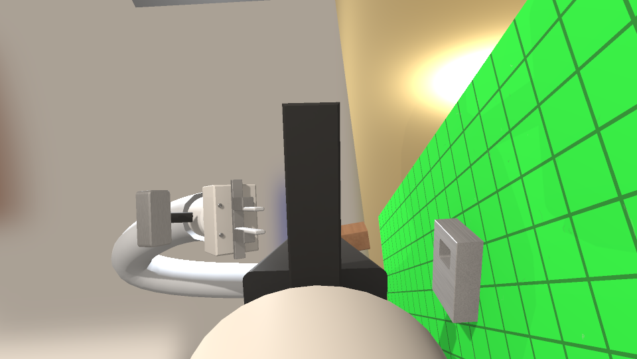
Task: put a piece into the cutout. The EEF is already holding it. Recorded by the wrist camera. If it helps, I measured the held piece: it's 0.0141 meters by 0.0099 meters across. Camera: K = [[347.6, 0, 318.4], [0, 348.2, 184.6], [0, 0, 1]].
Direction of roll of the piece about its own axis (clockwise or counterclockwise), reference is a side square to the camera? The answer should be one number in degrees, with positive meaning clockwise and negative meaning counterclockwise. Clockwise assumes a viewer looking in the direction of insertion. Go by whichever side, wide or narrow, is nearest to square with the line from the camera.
20.9
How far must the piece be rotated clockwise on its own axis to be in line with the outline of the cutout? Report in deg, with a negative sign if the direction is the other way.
3.4
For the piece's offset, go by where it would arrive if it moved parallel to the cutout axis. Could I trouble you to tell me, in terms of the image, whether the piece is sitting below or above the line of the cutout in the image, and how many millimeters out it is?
Above, 12.3 mm
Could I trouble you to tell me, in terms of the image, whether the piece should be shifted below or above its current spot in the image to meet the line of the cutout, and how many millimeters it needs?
Below, 12.3 mm
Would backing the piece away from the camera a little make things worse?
No
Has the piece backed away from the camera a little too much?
No
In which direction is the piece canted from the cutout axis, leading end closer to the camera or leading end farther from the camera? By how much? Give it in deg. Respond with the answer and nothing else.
3.0 deg closer
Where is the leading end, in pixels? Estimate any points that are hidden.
(366, 234)
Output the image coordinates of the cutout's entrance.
(444, 253)
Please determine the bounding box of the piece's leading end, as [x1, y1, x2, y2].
[363, 221, 370, 249]
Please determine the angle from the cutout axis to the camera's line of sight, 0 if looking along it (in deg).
70.7
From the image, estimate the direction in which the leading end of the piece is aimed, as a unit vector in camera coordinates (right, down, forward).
[0.98, -0.17, -0.02]
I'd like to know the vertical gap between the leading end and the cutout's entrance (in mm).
45.1
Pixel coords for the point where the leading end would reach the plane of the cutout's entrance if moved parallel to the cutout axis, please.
(456, 229)
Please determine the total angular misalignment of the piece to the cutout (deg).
6.8
